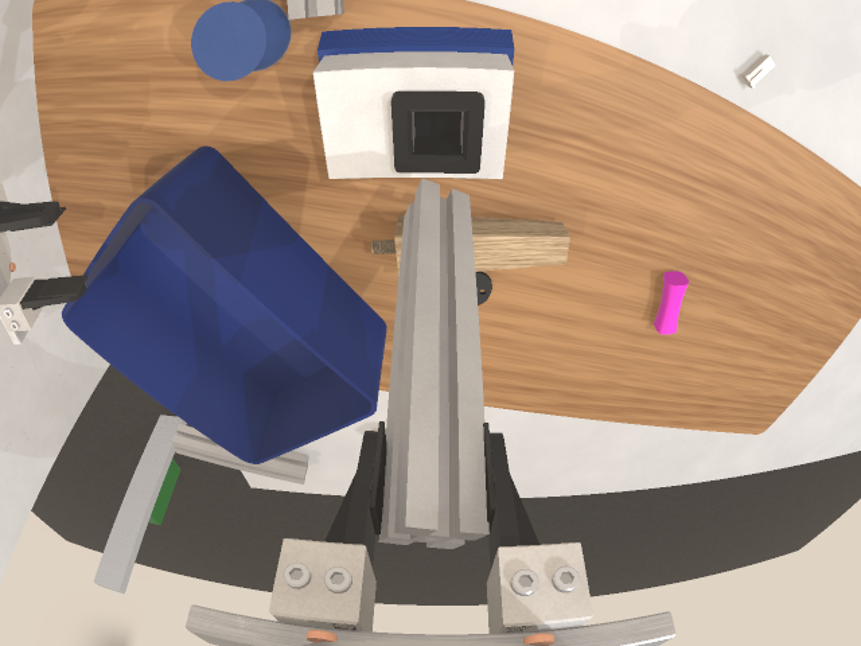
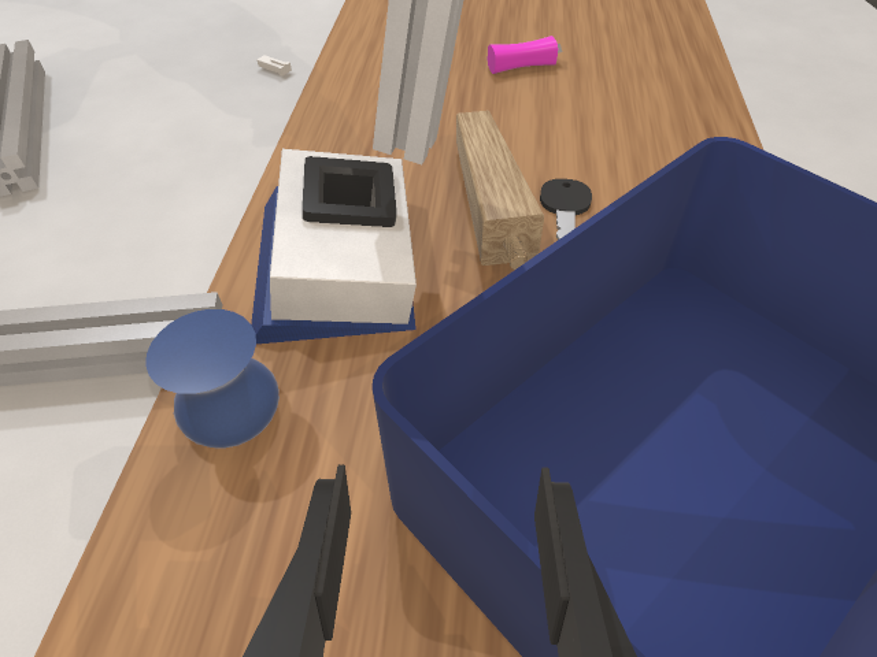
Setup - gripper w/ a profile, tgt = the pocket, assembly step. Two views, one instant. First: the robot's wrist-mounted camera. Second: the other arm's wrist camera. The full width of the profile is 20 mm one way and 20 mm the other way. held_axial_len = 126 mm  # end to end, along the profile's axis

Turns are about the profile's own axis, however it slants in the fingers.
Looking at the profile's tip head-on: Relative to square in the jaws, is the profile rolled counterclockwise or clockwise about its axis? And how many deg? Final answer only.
counterclockwise, 22°

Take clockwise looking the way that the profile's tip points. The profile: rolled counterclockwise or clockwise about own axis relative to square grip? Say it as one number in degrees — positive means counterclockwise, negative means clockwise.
-22
